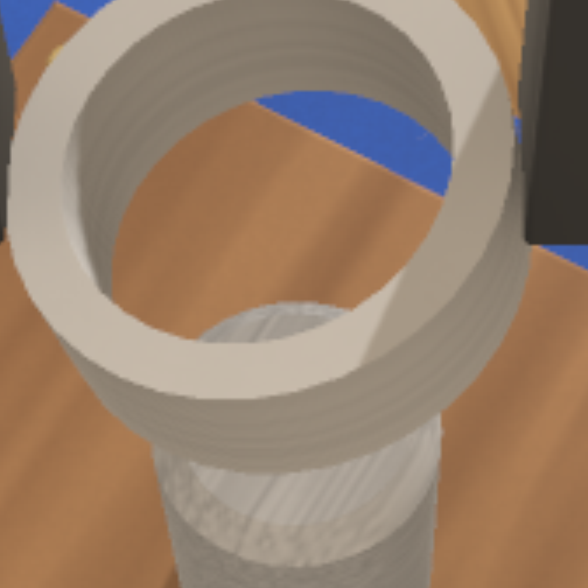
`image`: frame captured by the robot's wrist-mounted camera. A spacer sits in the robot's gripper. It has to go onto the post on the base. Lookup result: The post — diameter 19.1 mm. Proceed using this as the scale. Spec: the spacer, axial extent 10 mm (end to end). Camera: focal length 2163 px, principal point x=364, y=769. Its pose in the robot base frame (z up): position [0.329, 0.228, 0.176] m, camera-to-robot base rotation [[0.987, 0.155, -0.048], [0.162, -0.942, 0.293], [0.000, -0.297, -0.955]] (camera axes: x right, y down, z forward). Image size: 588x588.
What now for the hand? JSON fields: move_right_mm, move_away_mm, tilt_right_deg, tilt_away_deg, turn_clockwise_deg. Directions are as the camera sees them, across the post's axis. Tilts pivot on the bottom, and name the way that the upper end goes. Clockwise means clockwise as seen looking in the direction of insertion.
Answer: {"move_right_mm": -0.4, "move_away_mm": -5.1, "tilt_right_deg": 10, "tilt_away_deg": 0, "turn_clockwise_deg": 0}
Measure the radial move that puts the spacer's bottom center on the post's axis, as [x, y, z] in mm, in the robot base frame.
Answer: [0.8, -5.0, 0.0]
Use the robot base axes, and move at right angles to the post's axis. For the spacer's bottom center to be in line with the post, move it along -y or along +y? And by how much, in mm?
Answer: -y, 5 mm
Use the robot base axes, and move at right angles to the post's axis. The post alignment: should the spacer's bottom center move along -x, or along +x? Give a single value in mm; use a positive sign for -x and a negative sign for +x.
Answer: -1
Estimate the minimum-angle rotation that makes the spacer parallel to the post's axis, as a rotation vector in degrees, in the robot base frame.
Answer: [-2, 10, 0]
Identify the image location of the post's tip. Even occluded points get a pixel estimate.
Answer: x=295, y=417
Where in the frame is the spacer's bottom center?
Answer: x=291, y=253
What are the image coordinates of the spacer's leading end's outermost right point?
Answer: x=531, y=215
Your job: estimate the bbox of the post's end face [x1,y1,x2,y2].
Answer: [179, 314, 410, 524]
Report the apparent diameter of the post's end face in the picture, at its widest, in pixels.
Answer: 233 px
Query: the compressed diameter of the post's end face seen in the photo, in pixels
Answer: 210 px
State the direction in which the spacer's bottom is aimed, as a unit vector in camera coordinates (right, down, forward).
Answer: [0.18, 0.29, 0.94]
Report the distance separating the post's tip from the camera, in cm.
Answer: 14.2 cm
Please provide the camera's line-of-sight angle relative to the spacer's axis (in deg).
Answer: 33°
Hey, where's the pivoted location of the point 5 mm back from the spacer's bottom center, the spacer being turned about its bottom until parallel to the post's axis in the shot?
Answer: x=288, y=208
